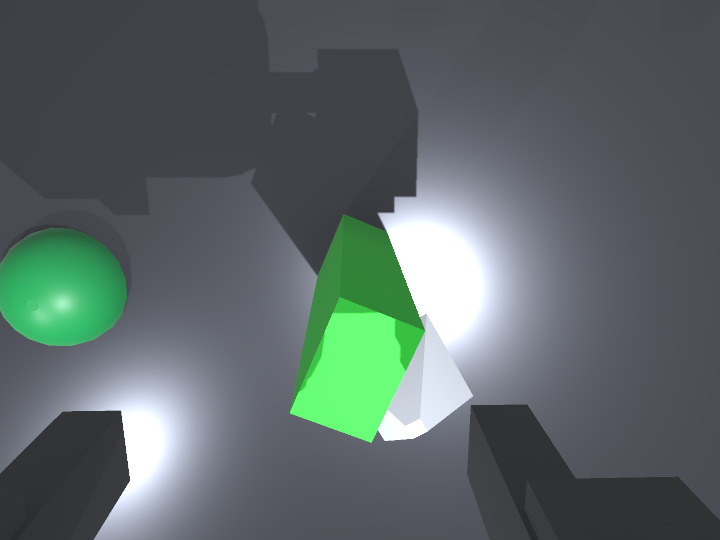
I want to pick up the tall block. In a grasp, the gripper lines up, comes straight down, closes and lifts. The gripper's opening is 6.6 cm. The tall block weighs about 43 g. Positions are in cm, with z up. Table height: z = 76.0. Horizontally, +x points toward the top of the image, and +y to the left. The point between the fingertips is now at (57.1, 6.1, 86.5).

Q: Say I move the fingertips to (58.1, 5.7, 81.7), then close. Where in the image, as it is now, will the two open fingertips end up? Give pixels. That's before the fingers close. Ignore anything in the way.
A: (208, 310) and (445, 308)

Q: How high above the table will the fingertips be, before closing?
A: 5.7 cm

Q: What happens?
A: It's held firmly, and lifts cleanly.

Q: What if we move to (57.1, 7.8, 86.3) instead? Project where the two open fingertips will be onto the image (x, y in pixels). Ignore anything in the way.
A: (47, 435) and (380, 430)

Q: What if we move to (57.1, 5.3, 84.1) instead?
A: (202, 384) and (478, 380)

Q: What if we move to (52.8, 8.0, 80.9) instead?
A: (153, 463) and (361, 460)

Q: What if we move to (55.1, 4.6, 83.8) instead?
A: (239, 449) and (497, 444)

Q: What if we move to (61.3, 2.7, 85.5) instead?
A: (305, 222) and (642, 219)
